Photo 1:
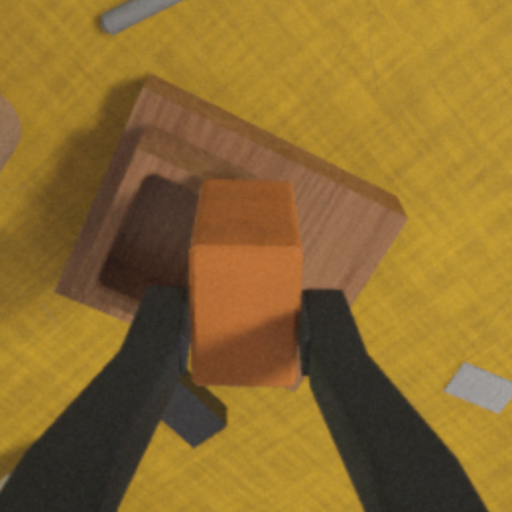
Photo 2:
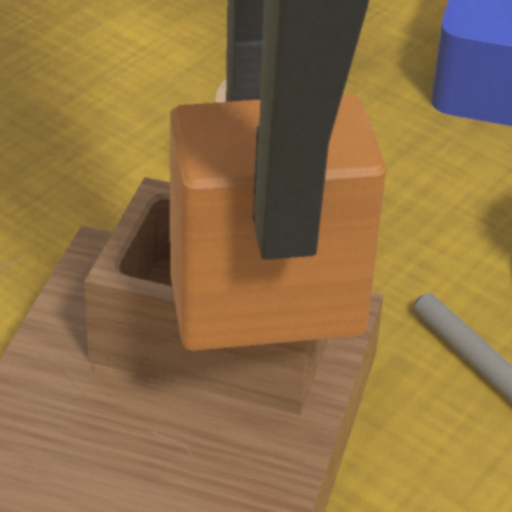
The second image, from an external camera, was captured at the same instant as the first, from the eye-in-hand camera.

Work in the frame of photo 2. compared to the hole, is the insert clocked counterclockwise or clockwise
counterclockwise
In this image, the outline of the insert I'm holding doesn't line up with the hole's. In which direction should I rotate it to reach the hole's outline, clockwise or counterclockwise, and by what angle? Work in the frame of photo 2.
Clockwise, 26°.
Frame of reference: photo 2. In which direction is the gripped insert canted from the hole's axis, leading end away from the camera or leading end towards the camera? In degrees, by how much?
0 degrees
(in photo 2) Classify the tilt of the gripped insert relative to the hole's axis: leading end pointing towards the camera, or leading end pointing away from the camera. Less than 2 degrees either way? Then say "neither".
neither
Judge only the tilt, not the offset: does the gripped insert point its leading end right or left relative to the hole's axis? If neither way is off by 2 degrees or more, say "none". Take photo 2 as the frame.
none
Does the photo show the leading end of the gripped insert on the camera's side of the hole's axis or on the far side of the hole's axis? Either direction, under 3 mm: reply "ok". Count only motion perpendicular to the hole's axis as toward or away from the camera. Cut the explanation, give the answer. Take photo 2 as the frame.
camera's side
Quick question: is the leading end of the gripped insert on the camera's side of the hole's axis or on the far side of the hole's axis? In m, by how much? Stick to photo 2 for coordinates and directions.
camera's side, 0.022 m
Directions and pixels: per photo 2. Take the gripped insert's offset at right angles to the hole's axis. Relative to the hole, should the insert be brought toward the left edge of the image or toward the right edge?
It should be brought toward the left edge.
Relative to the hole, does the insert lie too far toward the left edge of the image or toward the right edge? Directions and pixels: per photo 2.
It lies too far toward the right edge.
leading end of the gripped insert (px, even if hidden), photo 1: (246, 241)
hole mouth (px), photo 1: (162, 249)
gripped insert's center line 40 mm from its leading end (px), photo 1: (244, 317)
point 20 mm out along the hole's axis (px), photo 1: (154, 283)
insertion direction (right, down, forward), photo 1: [-0.02, -0.46, 0.89]
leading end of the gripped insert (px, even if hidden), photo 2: (266, 303)
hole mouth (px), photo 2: (221, 249)
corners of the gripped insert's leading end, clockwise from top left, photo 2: (175, 272), (339, 259), (361, 334), (188, 350)
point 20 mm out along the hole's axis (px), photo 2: (223, 176)
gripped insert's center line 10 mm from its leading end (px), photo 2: (268, 266)
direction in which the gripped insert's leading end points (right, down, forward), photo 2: [-0.04, 0.78, 0.62]
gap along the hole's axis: 0.006 m
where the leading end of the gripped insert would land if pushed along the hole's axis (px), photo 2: (265, 325)
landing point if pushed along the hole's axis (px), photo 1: (246, 232)
